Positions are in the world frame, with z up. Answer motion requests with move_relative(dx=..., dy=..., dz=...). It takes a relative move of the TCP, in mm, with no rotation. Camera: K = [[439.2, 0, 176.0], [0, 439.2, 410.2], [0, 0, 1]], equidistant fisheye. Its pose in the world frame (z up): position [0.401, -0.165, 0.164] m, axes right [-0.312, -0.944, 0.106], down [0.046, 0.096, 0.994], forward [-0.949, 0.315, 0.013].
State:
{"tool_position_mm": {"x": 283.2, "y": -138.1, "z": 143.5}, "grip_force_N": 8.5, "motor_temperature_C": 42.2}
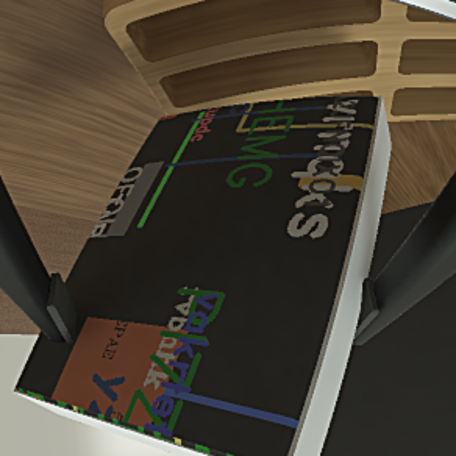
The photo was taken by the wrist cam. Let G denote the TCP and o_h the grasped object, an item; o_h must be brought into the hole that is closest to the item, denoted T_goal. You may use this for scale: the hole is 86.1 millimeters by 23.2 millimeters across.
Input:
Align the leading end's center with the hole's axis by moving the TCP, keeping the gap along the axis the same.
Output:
move_relative(dx=-4.3, dy=-6.6, dz=0.0)

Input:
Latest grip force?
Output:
8.5 N
